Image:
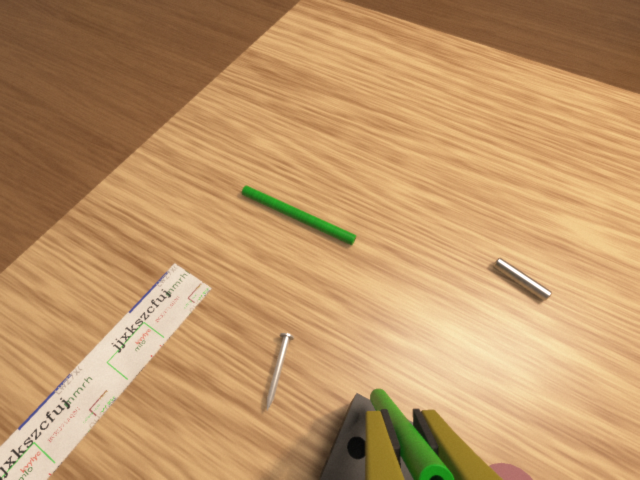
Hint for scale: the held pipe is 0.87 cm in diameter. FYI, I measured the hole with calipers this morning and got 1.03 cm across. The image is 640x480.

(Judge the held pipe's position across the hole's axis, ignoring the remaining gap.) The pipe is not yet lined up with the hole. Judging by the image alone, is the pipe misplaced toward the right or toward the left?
Toward the right
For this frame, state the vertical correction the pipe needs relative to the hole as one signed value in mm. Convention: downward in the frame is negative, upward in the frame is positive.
-21 mm
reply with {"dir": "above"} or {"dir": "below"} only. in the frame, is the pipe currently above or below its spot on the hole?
{"dir": "above"}
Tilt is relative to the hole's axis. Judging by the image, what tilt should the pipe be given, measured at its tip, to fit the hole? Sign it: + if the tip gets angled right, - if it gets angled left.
-2°
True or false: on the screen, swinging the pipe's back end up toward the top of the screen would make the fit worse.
False
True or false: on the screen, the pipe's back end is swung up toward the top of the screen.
False
